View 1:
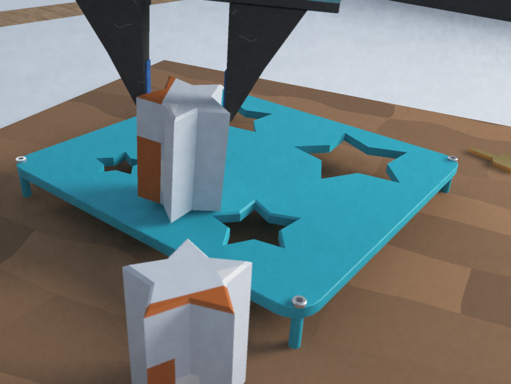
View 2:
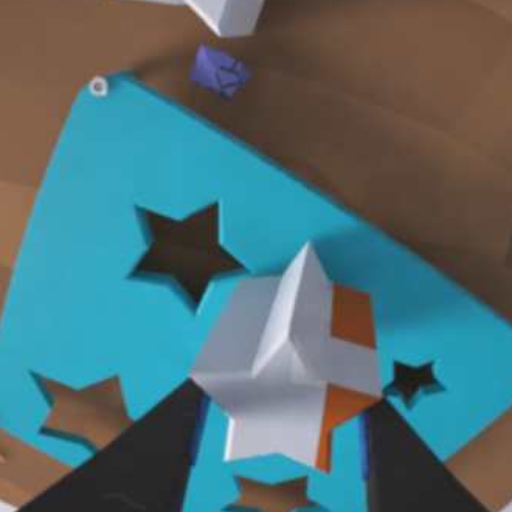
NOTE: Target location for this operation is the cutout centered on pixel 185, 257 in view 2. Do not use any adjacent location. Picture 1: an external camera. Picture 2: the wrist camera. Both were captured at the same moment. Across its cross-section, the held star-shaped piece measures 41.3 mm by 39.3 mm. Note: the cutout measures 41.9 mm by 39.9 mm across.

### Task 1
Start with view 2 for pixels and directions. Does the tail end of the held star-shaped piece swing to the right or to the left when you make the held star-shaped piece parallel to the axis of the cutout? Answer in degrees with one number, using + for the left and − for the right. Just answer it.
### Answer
-6
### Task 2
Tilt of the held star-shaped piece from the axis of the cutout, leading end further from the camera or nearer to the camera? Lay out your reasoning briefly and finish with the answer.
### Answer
Leading end at [303, 304]
50 mm back along its center line: [284, 397]
If it were straight, that would be at [301, 421]
The difference has a component of 18.7 px nearer to the camera
At about 3.06 px/mm, that's 18.7 / 3.06 = 6.1 mm
Its tail end leans asin(6.1 / 50) = 7° that way, so its leading end points further from the camera
=> further
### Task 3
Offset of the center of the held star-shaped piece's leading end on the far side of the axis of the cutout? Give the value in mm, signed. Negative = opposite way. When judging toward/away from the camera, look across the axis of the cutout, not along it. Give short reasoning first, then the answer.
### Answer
View 2: leading end at [303, 304], cutout at [185, 257]
View 1: leading end at [182, 197], cutout at [254, 223]
Let g be the gap along the axis, d the offset away from view 2's camera, and s the offset to the right in view 2
s ≈ 39.9 mm
In view 2 it looks -2.7 mm out along the axis: 0.51 g + 0.83 d - 0.22 s = -2.7
In view 1 it looks 11.1 mm out along the axis: 0.85 g + 0.51 d + 0.14 s = 11.1
Solving: g = 3.3 mm, d = 5.3 mm
=> 5.3
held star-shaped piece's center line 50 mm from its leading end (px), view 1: [186, 109]
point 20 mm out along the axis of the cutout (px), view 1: [256, 186]
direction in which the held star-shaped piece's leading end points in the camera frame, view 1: [-0.12, 0.79, 0.61]
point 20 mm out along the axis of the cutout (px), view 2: [169, 290]
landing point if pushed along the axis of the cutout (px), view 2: [303, 299]
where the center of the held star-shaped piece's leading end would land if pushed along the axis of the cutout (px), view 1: [182, 202]
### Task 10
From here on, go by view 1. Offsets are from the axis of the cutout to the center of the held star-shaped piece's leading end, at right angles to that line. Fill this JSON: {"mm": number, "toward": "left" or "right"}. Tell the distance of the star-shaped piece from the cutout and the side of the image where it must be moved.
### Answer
{"mm": 35.5, "toward": "right"}
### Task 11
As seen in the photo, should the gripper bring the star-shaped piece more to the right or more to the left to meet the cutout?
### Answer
It should bring it more to the right.
